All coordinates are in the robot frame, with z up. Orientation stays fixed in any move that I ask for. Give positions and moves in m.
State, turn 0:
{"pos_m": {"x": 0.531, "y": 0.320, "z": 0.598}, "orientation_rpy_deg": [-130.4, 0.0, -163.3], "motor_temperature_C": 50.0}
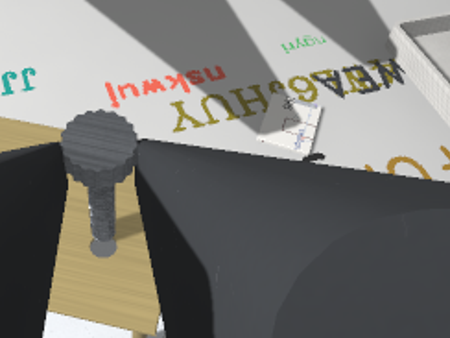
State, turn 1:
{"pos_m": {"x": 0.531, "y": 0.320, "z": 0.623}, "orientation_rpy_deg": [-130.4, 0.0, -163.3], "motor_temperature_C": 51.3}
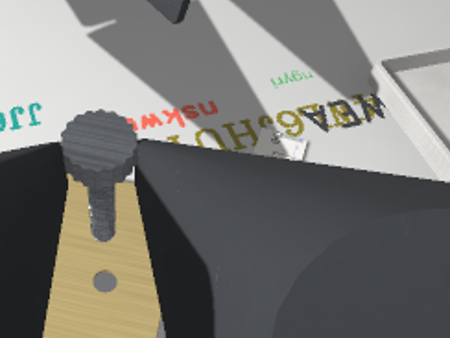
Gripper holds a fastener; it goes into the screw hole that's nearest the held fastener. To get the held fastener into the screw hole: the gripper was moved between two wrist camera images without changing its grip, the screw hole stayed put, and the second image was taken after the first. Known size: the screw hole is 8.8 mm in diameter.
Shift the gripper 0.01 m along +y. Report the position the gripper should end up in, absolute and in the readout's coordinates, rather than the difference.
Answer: {"x": 0.531, "y": 0.330, "z": 0.623}
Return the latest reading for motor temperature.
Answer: 51.3 C
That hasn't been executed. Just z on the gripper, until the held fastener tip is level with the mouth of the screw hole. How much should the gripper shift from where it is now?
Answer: {"x": 0.000, "y": 0.000, "z": -0.027}
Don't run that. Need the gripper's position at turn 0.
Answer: {"x": 0.531, "y": 0.320, "z": 0.598}
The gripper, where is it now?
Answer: {"x": 0.531, "y": 0.320, "z": 0.623}
